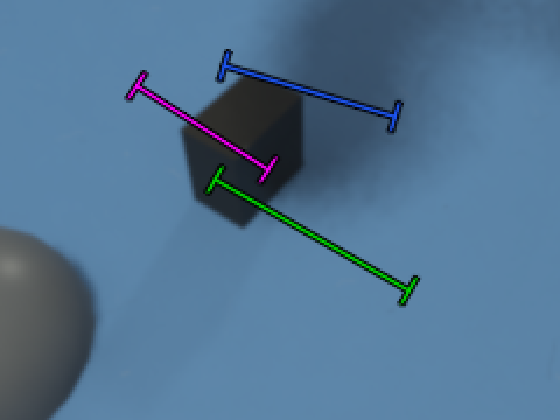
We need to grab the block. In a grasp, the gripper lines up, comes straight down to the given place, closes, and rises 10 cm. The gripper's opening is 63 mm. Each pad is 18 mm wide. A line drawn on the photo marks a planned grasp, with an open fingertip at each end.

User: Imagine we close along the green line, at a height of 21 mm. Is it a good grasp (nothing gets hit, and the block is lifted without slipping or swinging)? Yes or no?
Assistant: No
